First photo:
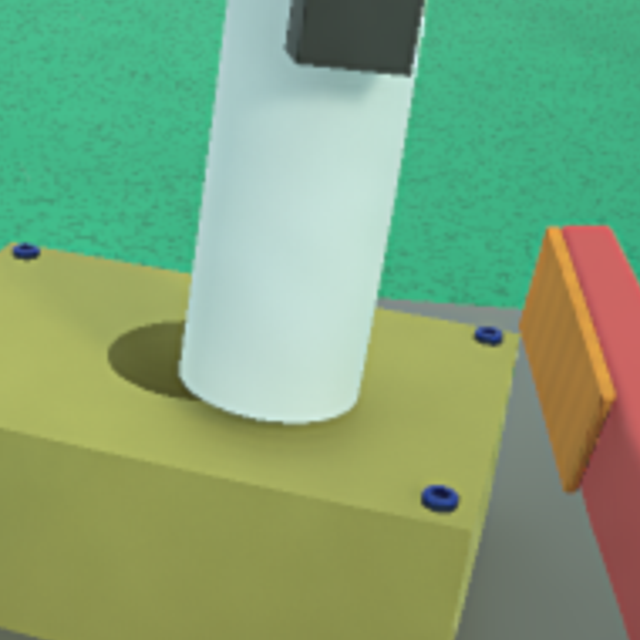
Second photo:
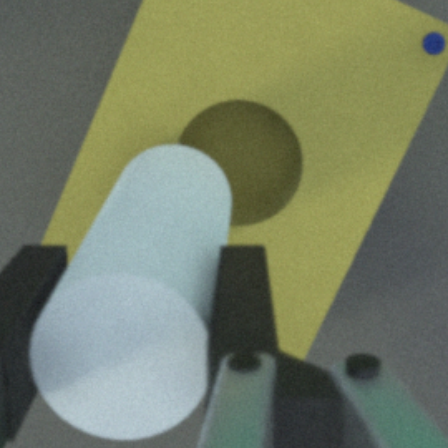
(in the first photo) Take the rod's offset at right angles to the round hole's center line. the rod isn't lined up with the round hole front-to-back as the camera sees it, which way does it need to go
back, away from the camera
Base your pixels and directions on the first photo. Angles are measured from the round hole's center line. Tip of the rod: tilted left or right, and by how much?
Left by 3°
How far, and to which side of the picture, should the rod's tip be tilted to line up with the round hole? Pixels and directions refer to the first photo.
3° to the right
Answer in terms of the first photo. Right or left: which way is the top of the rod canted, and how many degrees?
Right, 3 degrees
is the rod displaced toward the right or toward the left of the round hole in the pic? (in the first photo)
toward the right
